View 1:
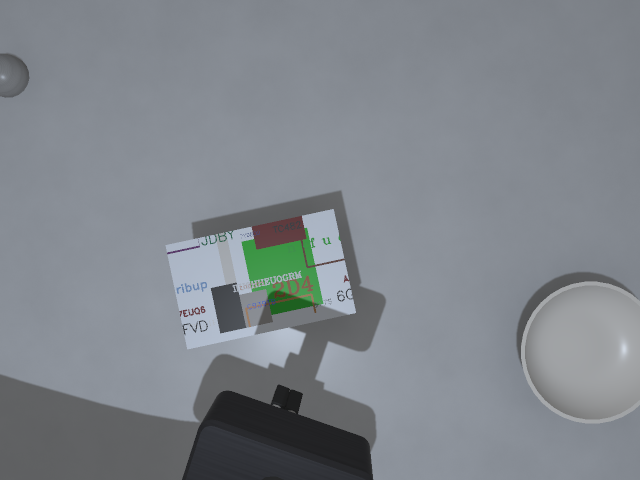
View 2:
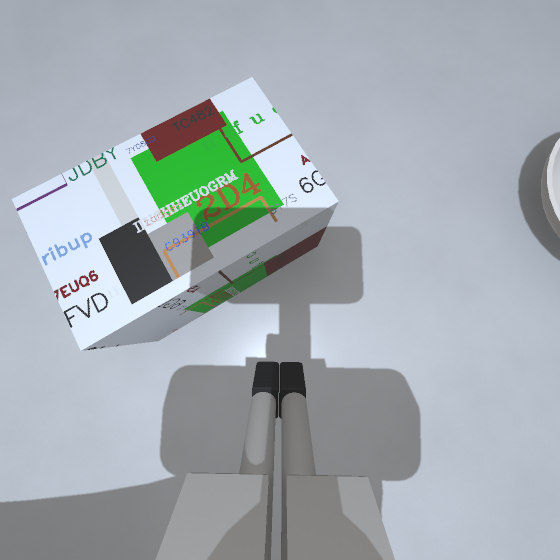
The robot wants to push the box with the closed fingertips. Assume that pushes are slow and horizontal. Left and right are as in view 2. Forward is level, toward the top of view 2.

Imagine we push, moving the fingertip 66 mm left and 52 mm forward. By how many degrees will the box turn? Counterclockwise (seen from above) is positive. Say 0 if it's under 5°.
-31

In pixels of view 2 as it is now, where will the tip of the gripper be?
(131, 251)

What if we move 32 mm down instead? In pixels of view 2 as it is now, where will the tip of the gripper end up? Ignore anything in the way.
(279, 363)

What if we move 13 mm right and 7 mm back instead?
(310, 393)
